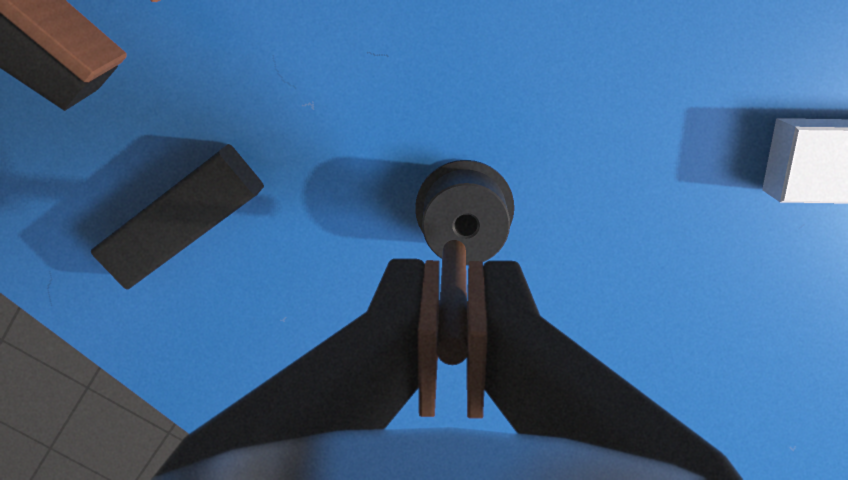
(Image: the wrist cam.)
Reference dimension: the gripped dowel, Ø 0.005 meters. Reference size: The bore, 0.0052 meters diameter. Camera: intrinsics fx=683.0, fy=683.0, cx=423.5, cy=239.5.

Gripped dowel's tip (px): (454, 250)
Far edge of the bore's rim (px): (466, 236)
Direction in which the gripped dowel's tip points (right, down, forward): [0.05, -0.36, 0.93]
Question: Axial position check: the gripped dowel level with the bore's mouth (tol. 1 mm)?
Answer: No
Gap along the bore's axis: 7 mm
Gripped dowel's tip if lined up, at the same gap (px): (466, 236)
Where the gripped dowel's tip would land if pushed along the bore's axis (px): (453, 239)
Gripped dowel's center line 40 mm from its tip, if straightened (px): (457, 343)
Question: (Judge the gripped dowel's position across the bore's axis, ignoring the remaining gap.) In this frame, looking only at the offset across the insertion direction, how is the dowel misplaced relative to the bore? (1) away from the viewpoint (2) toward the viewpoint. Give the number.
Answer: 1
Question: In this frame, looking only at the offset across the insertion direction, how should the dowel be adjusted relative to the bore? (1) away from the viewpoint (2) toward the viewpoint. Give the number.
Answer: 2
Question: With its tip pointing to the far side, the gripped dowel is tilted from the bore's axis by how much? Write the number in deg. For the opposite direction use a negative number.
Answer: 0.4
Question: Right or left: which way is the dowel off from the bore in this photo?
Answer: It's off to the left.
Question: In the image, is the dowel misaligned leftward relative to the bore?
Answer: Yes
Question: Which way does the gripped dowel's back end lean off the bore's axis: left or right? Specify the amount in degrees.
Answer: Left, 1.1°
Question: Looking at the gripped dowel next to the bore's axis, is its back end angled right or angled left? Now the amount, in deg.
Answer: Left, 1.1°
